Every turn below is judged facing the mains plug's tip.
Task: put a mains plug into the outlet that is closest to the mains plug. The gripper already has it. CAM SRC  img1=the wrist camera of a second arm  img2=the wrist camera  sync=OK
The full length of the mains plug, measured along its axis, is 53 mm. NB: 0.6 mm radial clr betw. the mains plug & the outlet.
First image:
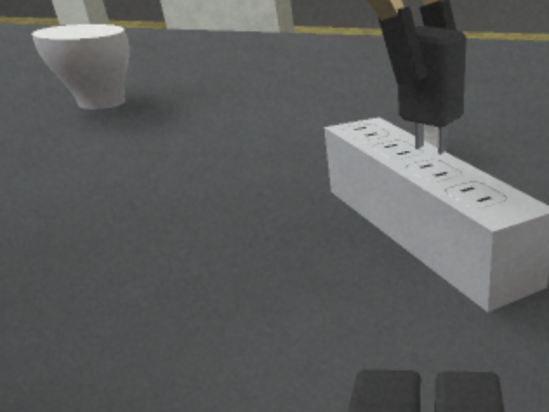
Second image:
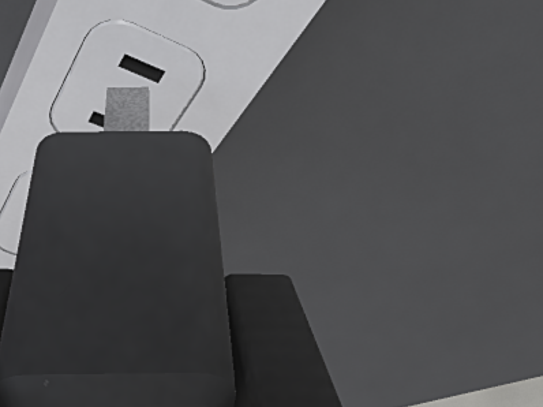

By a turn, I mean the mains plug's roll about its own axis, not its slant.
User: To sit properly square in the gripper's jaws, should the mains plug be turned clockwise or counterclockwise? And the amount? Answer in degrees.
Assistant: 4 deg counterclockwise
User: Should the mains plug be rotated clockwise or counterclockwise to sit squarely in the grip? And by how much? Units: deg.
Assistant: 4 deg counterclockwise
